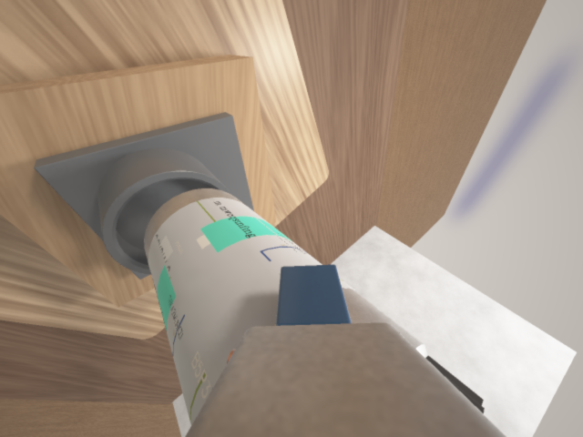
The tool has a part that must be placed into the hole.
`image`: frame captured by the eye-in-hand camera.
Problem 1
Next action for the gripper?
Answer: Swing the part's rear end 8° away from the camera, pivoting on its leading end. Shift the part 9.5 mm left and 4.0 mm away from the camera. Then push it straight in.

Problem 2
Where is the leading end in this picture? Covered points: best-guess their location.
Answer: (203, 235)

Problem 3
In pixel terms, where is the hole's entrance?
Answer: (181, 228)

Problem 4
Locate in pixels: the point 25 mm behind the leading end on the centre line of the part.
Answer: (216, 254)

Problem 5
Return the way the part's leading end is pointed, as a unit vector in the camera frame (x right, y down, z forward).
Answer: [-0.60, -0.40, 0.69]

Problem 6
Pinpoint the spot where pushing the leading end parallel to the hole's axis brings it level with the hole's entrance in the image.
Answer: (192, 217)
